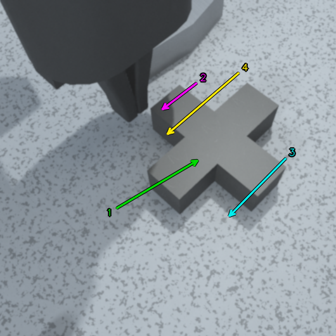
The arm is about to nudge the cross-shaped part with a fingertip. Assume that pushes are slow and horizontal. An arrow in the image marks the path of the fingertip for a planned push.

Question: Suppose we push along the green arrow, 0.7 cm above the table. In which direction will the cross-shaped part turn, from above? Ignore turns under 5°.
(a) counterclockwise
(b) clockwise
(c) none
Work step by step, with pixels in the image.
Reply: The push goes from (116, 208) to (197, 160).
In the image, it goes mostly right.
The center of mass is at (214, 146).
The push's line passes through the center of mass.
Pushing right, through the center of mass, slides it with almost no turn.
Answer: c
